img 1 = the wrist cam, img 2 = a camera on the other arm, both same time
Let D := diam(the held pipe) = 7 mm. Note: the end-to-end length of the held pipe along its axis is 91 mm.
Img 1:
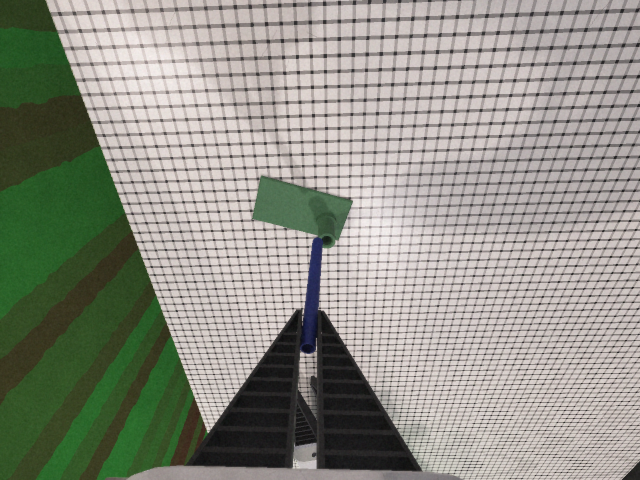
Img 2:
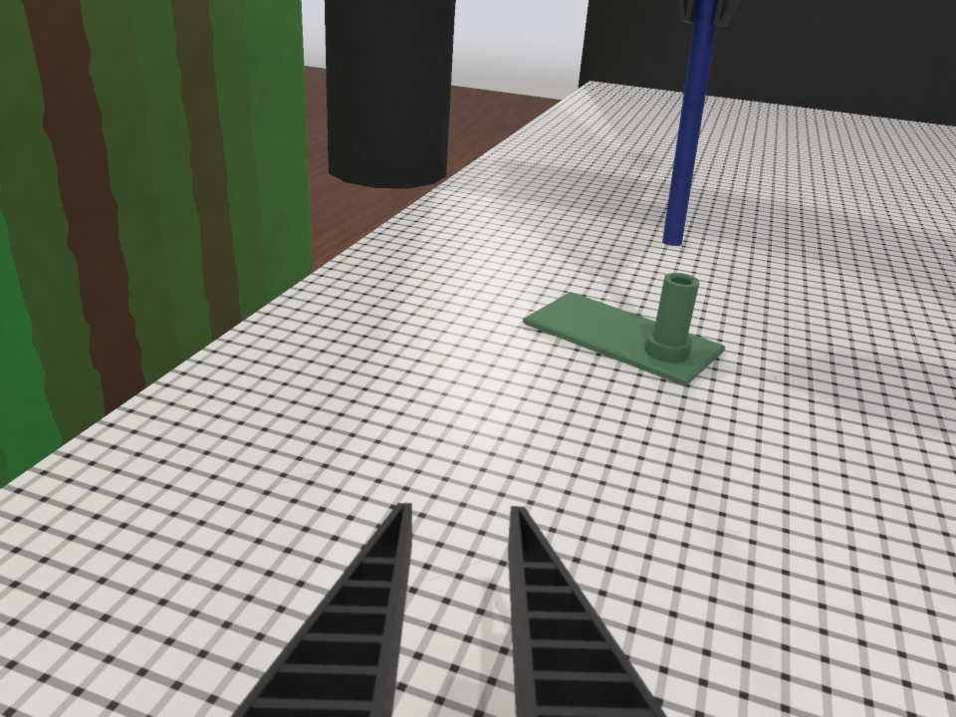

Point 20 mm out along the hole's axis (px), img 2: (693, 225)
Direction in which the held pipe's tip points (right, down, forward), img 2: [-0.03, 0.89, 0.46]
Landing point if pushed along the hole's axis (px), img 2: (666, 270)
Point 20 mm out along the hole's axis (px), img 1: (327, 256)
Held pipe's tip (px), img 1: (317, 242)
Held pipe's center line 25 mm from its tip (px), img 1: (315, 262)
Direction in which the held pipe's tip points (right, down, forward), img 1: [0.05, -0.51, 0.86]
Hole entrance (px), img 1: (326, 241)
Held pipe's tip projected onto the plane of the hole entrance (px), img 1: (317, 234)
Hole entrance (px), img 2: (681, 279)
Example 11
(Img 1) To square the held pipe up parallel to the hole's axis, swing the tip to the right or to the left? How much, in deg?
2.4° left
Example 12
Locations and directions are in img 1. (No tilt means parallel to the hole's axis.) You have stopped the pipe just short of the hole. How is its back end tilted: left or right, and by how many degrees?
Left, 2.4°
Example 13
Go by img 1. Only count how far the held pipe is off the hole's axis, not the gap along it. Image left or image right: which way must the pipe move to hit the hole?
Image right
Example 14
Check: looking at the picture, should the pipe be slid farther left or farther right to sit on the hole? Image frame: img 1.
Farther right
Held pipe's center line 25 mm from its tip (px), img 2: (682, 172)
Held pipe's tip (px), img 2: (672, 242)
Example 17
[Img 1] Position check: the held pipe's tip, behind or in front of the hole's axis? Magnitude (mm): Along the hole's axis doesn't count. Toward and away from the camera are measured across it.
5.8 mm in front
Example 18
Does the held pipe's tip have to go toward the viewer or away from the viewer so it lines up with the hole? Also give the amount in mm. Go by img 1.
5.8 mm away
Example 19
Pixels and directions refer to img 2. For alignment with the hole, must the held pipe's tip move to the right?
Yes
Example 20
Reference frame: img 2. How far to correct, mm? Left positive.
-5.9 mm
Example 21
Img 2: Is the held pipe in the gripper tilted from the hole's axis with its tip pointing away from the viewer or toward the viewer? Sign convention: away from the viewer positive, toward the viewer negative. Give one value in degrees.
-1.0
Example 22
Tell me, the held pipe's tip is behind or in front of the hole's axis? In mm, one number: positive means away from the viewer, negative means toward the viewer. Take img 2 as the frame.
6.1
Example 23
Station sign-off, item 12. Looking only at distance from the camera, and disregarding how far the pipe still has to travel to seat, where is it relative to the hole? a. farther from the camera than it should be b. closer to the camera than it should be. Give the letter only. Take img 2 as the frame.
a
